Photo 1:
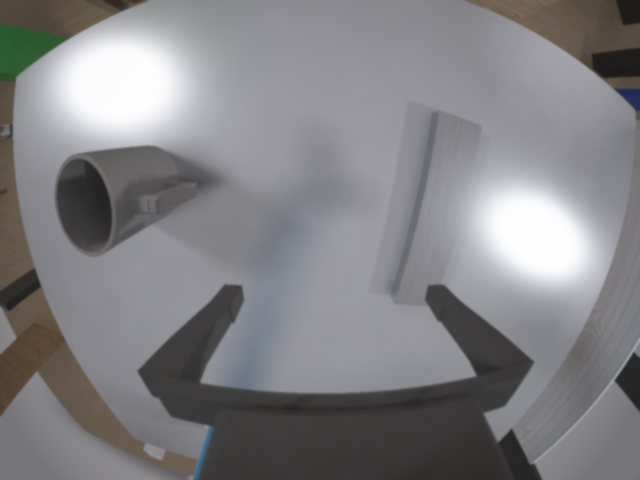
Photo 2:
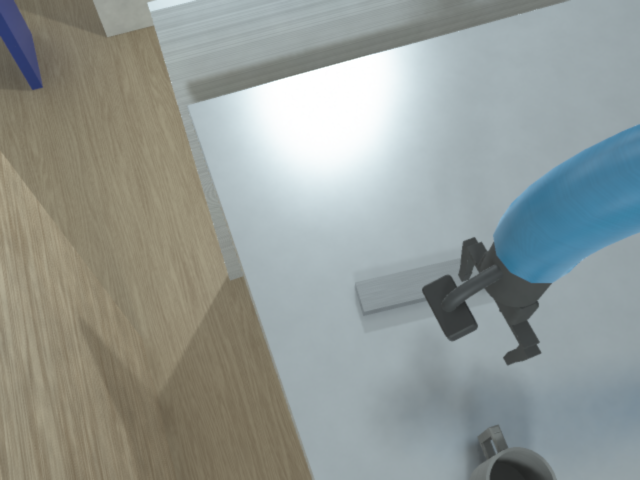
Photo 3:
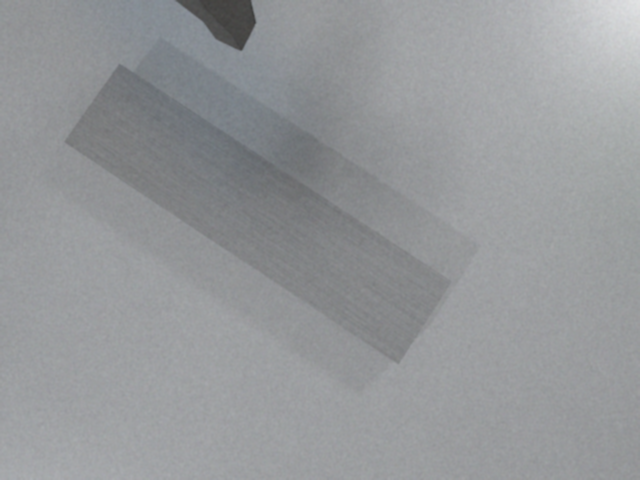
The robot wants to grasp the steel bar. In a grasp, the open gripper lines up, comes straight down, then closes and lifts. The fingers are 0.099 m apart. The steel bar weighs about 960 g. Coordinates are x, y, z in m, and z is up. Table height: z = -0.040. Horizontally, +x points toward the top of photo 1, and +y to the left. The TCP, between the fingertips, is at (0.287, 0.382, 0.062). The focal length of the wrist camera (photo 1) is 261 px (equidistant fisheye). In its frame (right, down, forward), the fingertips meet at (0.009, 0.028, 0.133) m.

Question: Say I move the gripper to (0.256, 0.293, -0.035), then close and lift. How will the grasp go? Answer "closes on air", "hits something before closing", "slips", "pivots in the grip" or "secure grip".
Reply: pivots in the grip
